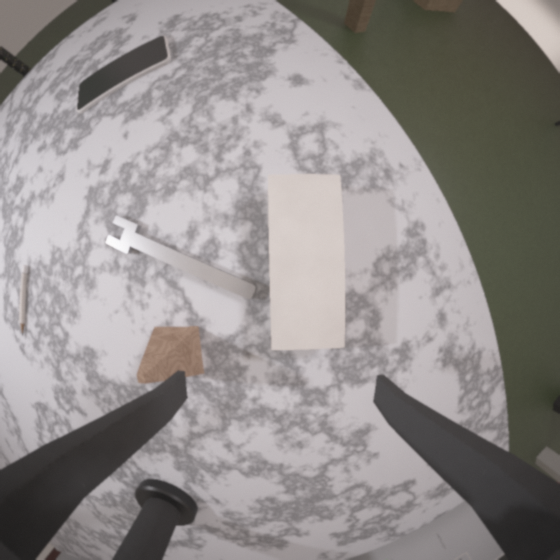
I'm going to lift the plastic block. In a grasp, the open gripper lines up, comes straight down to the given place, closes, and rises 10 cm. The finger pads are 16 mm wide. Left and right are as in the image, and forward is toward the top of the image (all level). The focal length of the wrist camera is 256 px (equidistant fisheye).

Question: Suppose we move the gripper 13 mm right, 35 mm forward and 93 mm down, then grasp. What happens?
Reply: It's held firmly, and lifts cleanly.

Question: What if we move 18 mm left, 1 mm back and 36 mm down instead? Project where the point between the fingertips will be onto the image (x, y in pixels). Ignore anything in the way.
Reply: [252, 367]

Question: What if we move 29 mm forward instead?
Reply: [280, 334]

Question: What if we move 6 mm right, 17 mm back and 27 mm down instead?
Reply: [290, 396]

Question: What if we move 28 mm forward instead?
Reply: [279, 336]

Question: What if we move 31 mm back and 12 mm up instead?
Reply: [280, 454]

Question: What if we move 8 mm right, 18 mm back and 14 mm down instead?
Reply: [296, 408]

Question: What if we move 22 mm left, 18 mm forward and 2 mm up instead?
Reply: [232, 357]

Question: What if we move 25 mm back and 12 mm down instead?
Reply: [280, 420]
